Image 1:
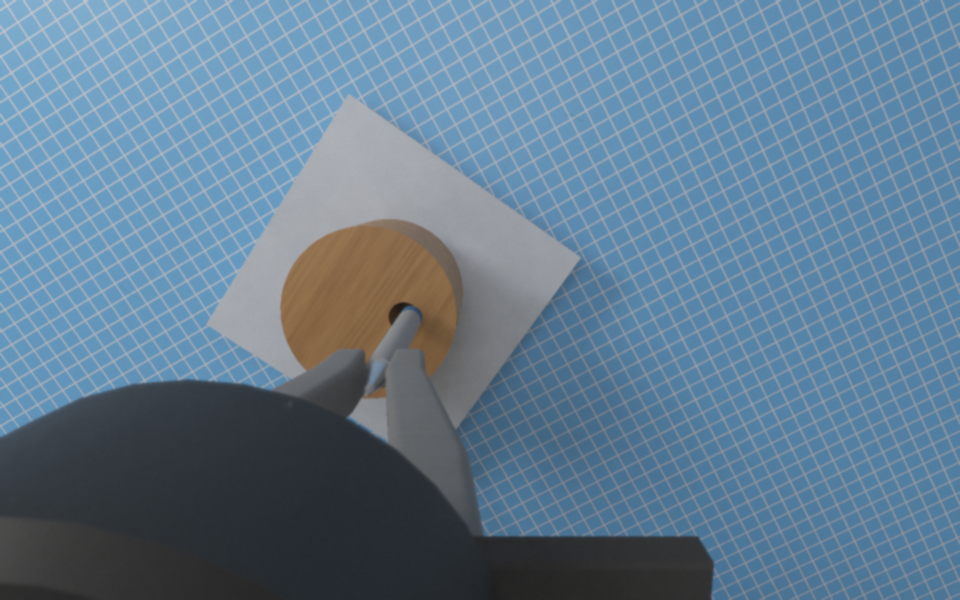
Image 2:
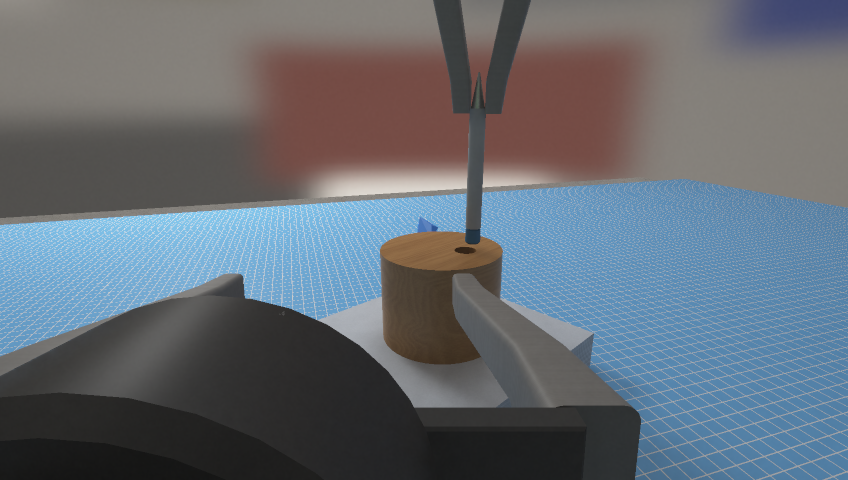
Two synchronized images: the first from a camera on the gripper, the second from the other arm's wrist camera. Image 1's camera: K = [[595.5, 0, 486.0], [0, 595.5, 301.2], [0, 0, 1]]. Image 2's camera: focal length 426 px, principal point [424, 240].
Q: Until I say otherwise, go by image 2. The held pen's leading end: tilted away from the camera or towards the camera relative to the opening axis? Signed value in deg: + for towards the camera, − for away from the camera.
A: 0
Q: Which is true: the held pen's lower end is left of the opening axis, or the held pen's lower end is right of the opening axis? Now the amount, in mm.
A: right, 3.9 mm
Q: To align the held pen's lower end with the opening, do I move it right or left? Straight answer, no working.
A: left
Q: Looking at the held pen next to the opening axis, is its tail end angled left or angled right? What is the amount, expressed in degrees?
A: right, 1 degree
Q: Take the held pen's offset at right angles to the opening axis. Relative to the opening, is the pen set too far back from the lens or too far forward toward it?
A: Too far back from the lens, 1.1 mm.
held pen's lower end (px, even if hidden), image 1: [412, 315]
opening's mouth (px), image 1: [404, 317]
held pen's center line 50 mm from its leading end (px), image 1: [391, 350]
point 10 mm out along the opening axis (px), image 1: [400, 323]
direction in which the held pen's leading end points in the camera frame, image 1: [0.00, -0.19, 0.98]
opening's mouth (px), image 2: [465, 250]
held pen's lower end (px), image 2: [472, 242]
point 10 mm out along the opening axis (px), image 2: [465, 233]
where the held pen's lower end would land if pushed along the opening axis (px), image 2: [472, 249]
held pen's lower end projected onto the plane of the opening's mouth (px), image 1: [413, 313]
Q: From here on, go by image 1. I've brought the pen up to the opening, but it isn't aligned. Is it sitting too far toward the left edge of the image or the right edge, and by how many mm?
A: The right edge, 3.8 mm
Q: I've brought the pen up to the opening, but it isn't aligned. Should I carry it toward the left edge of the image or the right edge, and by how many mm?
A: The left edge, 3.8 mm
